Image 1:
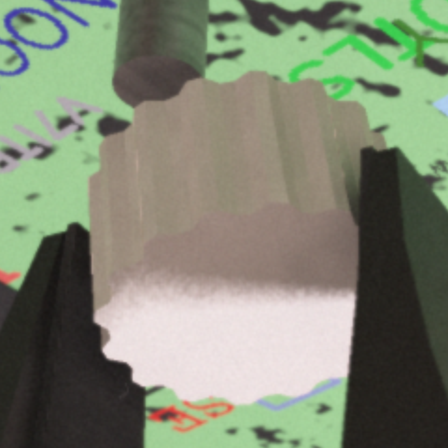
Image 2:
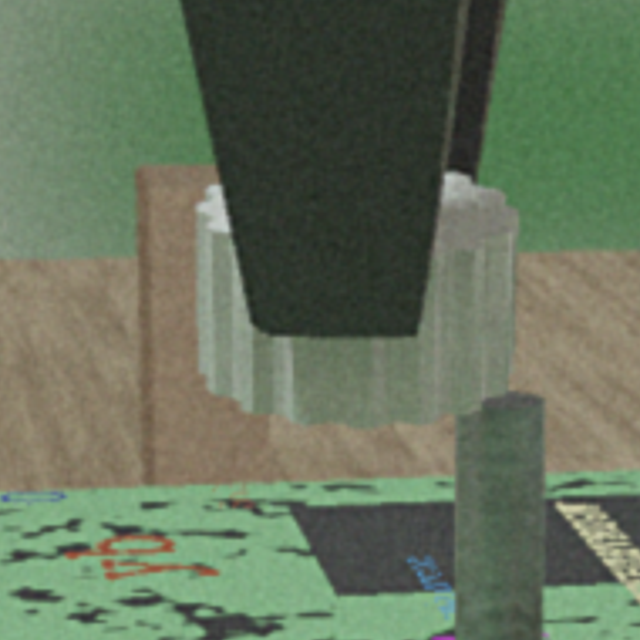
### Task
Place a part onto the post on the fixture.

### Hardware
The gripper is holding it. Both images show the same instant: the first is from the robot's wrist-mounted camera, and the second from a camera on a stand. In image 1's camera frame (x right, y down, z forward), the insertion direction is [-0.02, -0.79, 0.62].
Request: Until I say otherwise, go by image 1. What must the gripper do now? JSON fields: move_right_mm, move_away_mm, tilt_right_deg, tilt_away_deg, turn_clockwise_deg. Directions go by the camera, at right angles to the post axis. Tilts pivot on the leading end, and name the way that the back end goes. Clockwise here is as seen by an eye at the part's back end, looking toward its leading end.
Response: {"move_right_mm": -7.8, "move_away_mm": -10.1, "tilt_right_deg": -7, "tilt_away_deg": 7, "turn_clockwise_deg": 0}
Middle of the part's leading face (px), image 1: [240, 180]
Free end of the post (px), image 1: [158, 85]
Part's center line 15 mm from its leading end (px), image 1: [259, 308]
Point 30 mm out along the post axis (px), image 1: [135, 392]
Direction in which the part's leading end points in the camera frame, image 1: [-0.16, -0.70, 0.69]
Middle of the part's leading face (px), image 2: [357, 370]
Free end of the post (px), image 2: [500, 399]
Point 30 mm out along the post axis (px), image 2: [501, 69]
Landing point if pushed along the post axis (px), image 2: [357, 398]
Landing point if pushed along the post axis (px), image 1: [241, 157]
